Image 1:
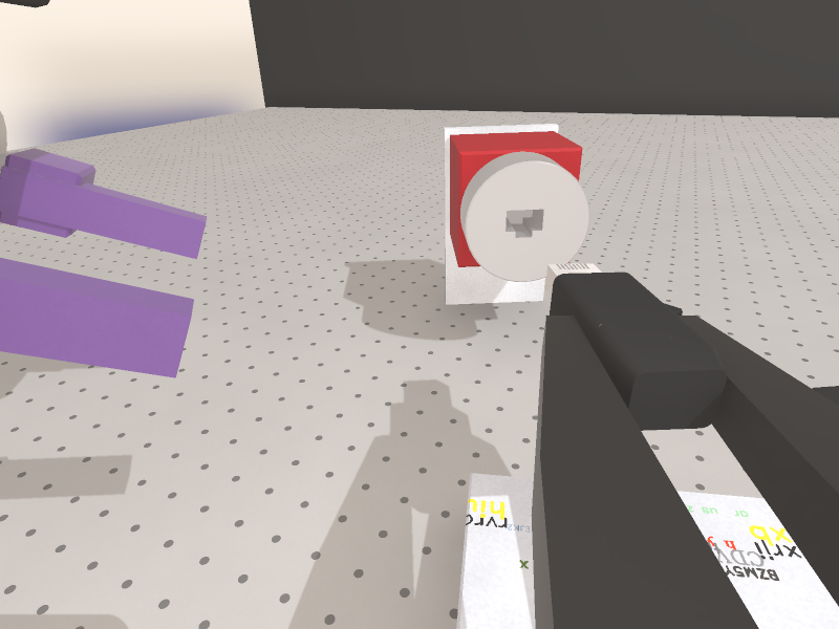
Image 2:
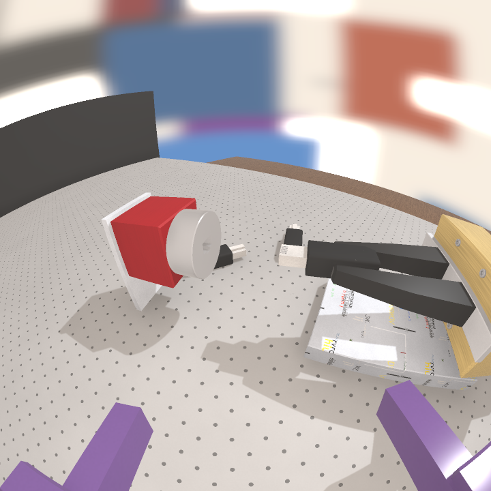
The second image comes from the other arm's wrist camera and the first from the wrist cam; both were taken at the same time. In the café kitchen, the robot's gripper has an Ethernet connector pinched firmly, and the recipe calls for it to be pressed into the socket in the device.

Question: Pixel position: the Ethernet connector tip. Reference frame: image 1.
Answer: (568, 275)
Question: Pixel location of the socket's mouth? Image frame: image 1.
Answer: (524, 220)
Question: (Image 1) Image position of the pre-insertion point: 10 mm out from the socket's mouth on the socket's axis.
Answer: (531, 230)
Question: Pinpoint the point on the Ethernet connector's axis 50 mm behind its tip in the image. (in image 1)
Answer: (661, 384)
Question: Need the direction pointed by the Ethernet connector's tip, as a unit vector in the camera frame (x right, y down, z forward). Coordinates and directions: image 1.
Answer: [-0.06, -0.44, 0.90]
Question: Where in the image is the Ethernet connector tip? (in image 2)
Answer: (279, 254)
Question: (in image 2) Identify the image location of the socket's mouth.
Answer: (207, 244)
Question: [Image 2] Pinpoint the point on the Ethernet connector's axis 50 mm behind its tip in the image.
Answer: (367, 263)
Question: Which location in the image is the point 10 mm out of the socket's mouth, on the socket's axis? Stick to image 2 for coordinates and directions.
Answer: (223, 246)
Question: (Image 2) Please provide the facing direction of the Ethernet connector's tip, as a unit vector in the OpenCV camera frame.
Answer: [-0.97, -0.10, 0.24]
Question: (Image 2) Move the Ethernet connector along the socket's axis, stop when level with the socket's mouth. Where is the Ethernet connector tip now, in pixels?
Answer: (209, 244)
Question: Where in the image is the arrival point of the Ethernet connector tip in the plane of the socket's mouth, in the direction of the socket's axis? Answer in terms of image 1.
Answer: (532, 225)
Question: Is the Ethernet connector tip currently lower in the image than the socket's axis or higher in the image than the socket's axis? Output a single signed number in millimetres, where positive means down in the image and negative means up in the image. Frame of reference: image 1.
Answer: +2
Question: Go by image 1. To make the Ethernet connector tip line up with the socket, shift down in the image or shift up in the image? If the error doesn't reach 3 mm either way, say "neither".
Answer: neither
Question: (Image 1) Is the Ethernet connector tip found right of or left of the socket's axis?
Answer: Right
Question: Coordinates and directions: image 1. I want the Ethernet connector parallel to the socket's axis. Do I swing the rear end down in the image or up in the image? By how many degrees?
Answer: Down, 1 degree
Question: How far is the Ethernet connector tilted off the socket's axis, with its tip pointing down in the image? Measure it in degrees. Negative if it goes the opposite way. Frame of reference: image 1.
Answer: +1
